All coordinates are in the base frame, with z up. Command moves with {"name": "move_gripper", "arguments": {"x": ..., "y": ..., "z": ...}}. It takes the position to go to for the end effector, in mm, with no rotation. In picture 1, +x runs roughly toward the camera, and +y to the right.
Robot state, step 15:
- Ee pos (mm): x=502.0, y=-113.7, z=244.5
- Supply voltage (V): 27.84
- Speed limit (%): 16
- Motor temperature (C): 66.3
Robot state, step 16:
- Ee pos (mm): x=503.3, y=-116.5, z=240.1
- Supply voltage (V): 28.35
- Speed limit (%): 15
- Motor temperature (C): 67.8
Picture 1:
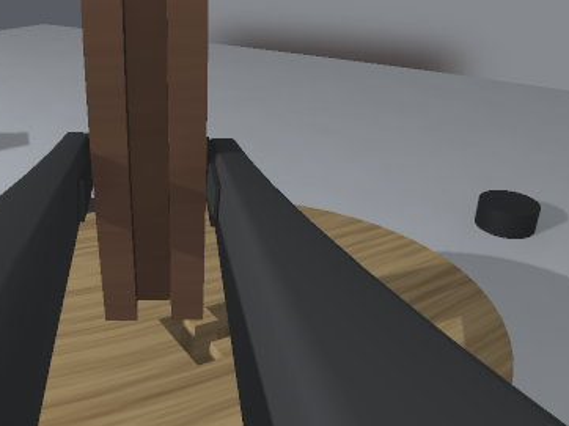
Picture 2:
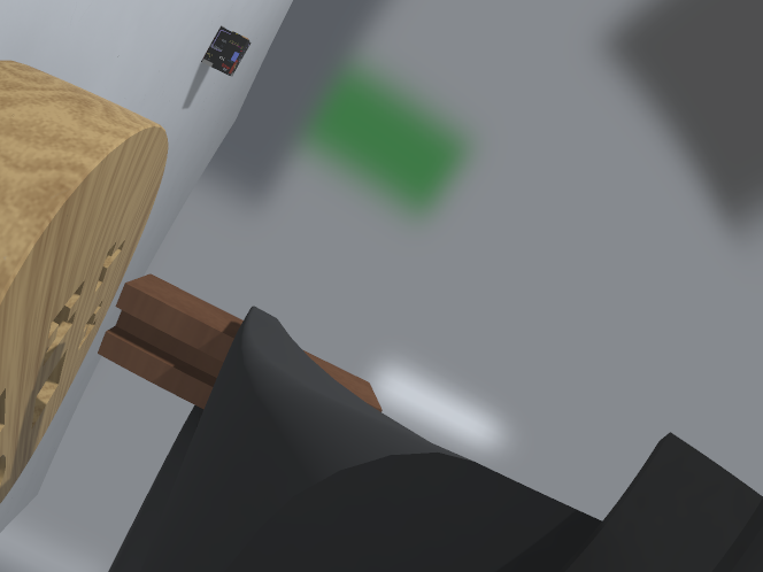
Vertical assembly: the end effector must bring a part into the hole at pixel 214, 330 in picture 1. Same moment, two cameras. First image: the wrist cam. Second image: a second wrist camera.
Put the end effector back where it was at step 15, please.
{"name": "move_gripper", "arguments": {"x": 502.0, "y": -113.7, "z": 244.5}}
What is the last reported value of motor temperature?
67.8 C
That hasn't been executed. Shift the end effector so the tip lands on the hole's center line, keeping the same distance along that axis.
{"name": "move_gripper", "arguments": {"x": 493.9, "y": -100.6, "z": 240.1}}
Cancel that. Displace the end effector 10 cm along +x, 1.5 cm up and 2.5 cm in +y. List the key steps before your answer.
Now at x=503.3, y=-116.5, z=240.1
Move by x=100.0, y=25.0, z=15.0
x: 503.3 + 100.0 = 603.3
y: -116.5 + 25.0 = -91.5
z: 240.1 + 15.0 = 255.1
=> {"name": "move_gripper", "arguments": {"x": 603.3, "y": -91.5, "z": 255.1}}
